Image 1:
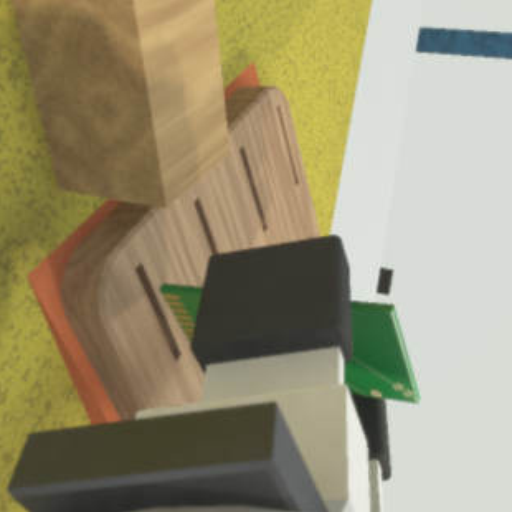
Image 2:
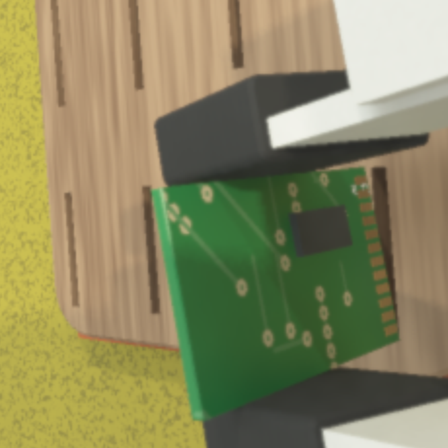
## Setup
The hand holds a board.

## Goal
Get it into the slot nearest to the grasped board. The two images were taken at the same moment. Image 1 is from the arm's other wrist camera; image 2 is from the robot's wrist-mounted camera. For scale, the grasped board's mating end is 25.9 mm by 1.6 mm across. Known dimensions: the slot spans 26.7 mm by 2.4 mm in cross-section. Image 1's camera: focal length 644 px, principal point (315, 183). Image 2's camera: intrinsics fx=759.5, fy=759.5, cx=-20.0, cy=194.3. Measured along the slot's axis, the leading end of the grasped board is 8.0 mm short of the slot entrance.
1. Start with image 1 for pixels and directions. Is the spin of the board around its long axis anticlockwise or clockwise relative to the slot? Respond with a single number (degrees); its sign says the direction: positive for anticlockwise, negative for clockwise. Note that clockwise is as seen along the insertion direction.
6

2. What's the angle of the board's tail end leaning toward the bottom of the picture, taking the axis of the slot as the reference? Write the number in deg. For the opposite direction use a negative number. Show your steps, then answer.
Tip at (185, 329)
30 mm back along its center line: (318, 346)
If it were straight, that would be at (319, 349)
The difference has a component of 2.8 px toward the top of the picture
At about 5.56 px/mm, that's 2.8 / 5.56 = 0.5 mm
Its tail end leans asin(0.5 / 30) = 1° that way, so its tip points toward the bottom of the picture
Final answer: -1

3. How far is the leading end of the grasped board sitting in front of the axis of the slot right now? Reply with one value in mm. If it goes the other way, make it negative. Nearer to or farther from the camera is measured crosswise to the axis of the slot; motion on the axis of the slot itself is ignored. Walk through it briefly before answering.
Image 1: tip at (185, 329), slot at (159, 314)
Image 2: tip at (377, 252), slot at (384, 250)
Let g be the gap along the axis, d the offset away from image 1's camera, and s the offset downward in image 1
s ≈ 2.3 mm
In image 1 it looks 5.6 mm out along the axis: 0.81 g + 0.59 d - 0.01 s = 5.6
In image 2 it looks 0.1 mm across the axis (down is positive): -0.87 d - 0.5 s = 0.1
Solving: g = 8.0 mm, d = -1.4 mm
Final answer: 1.4

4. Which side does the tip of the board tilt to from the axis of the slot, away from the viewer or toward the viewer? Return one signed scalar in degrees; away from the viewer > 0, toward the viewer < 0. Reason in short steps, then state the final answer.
If it were straight, the board would be seen about 56° from end-on
It's seen about 55° from end-on
Its tail end leans 56 - 55 = 1° toward the viewer, so its tip points away from the viewer
Final answer: 1

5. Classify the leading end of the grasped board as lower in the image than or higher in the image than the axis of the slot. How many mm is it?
lower, 2.3 mm
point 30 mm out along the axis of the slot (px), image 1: (286, 331)
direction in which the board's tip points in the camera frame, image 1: [-0.91, -0.01, 0.42]
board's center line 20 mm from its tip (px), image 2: (305, 270)
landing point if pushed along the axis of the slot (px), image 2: (402, 248)
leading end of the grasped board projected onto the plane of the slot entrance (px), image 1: (153, 324)
